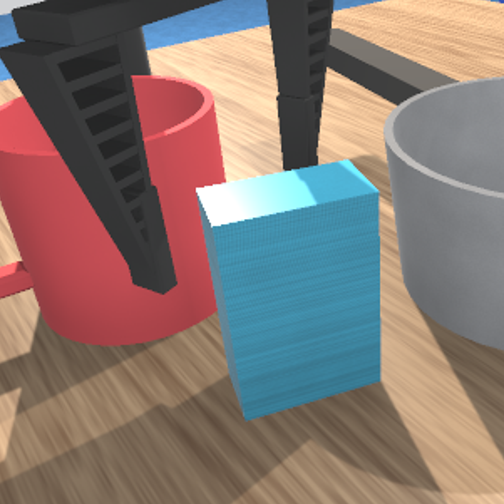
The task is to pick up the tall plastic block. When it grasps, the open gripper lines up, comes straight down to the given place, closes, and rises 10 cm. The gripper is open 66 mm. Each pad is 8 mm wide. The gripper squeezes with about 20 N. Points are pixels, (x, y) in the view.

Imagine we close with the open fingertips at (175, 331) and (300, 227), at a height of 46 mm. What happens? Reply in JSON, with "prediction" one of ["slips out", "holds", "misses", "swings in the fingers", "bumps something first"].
{"prediction": "slips out"}
